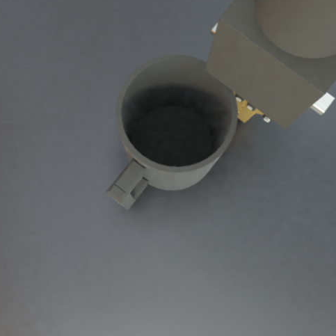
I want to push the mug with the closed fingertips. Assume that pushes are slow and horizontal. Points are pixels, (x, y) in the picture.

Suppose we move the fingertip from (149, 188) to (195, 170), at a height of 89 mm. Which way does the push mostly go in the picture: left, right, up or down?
right

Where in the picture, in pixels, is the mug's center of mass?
(168, 140)

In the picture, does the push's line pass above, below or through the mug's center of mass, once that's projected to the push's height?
Below it

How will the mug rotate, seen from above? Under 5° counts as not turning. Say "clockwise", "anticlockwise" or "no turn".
anticlockwise
